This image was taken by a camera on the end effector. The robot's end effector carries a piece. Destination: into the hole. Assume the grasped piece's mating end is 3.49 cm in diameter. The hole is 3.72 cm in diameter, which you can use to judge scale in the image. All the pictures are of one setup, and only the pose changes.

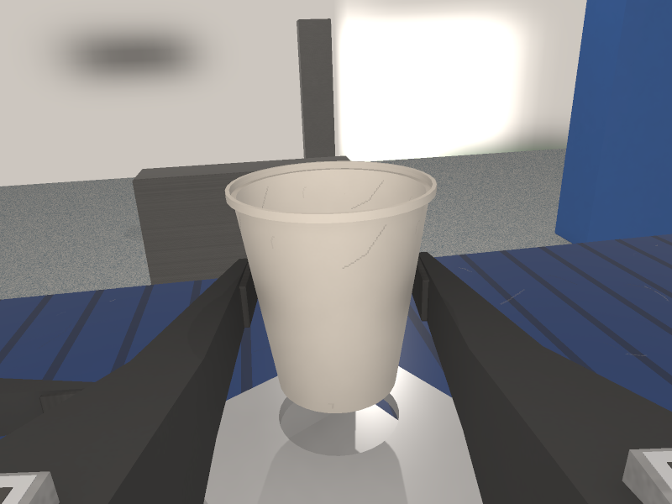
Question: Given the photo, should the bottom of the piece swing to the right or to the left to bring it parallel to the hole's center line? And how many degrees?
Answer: 0°
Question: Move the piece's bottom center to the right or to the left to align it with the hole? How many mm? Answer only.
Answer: 0 mm
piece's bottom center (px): (337, 374)
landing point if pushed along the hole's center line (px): (338, 411)

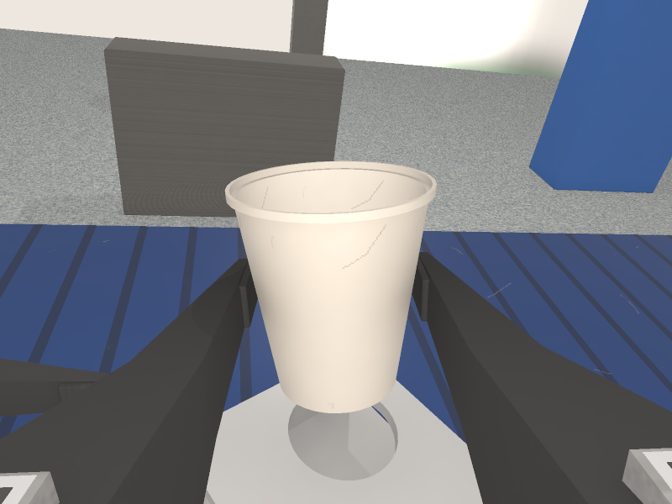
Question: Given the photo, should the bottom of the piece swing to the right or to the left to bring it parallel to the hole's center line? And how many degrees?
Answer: 10° left
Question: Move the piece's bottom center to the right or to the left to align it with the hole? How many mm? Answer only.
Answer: 5 mm right
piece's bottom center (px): (337, 374)
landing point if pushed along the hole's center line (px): (326, 434)

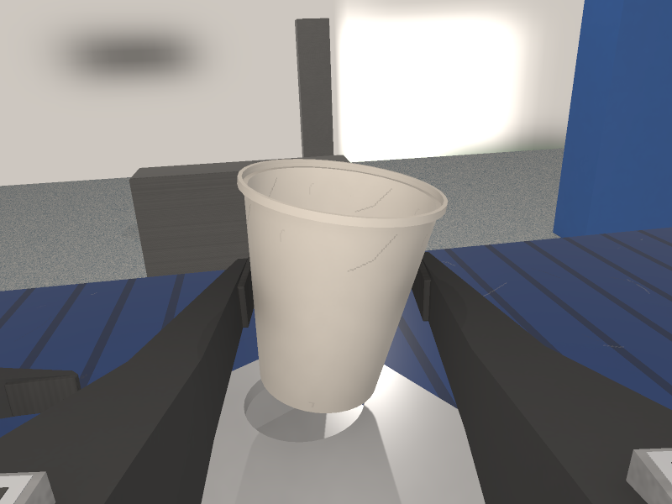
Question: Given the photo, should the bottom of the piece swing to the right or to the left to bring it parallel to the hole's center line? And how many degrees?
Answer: 9° right
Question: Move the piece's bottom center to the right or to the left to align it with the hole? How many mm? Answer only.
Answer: 5 mm left
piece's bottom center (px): (318, 373)
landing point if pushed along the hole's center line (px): (320, 400)

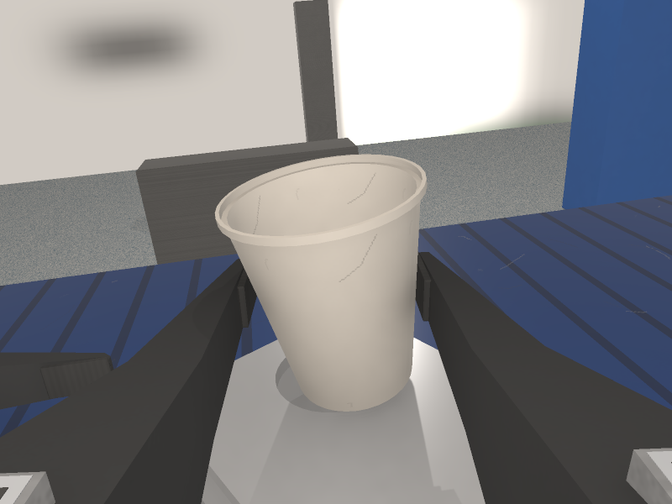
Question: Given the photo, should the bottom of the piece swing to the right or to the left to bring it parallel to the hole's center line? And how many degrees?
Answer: 6° left
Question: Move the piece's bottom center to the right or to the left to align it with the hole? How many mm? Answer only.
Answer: 6 mm left
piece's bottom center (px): (354, 368)
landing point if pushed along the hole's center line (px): (355, 375)
